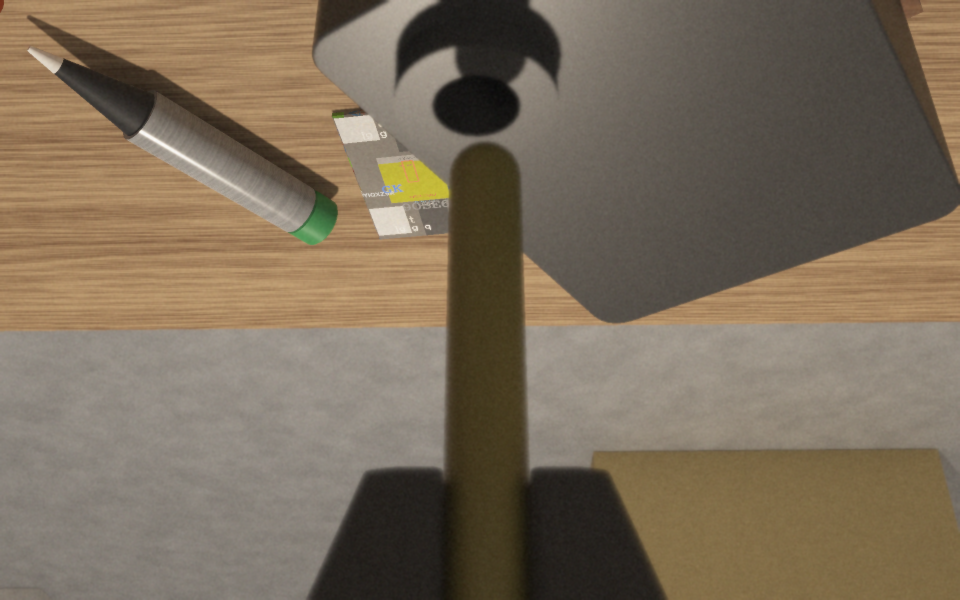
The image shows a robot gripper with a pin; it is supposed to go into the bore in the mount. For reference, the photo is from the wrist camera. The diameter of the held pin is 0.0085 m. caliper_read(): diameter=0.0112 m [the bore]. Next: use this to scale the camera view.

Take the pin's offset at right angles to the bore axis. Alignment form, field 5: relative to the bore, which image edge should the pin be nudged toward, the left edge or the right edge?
Left edge
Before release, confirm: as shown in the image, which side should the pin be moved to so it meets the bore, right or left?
Left
